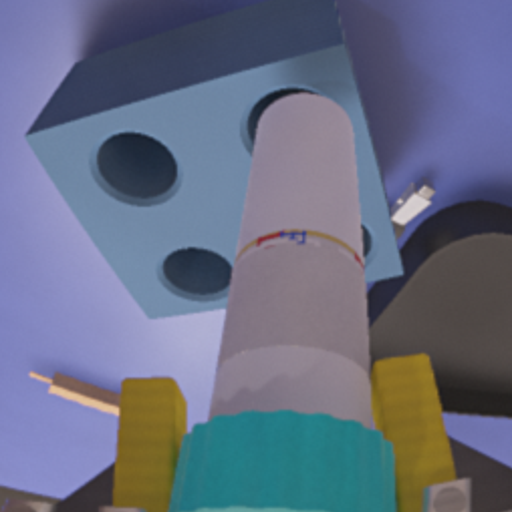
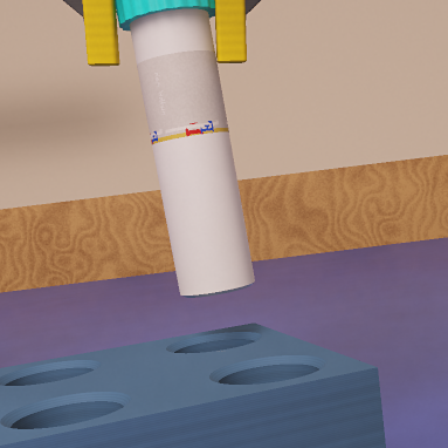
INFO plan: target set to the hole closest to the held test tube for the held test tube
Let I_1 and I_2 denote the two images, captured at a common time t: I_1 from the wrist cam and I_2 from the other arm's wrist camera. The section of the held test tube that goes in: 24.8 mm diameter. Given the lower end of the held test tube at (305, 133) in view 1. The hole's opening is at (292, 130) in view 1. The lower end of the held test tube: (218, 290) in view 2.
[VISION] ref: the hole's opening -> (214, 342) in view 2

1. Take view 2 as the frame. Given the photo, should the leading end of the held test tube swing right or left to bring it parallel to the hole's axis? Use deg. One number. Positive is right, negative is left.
-3
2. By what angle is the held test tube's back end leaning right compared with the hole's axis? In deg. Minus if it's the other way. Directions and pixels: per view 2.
-3
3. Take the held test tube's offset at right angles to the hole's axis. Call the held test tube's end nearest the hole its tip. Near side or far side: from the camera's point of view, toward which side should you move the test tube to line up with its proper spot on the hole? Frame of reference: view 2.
Near side
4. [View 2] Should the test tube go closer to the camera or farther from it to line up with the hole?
Closer
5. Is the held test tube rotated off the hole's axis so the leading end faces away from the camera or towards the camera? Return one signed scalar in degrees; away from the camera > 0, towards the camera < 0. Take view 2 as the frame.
0
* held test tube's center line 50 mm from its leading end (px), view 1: (298, 279)
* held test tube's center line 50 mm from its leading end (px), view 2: (190, 136)
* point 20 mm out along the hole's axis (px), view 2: (205, 279)
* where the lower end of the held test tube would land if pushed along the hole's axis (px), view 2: (224, 335)
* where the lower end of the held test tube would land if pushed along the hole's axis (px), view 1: (303, 103)
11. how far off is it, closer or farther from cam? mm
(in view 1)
closer, 9.1 mm
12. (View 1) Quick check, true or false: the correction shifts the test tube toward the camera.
False
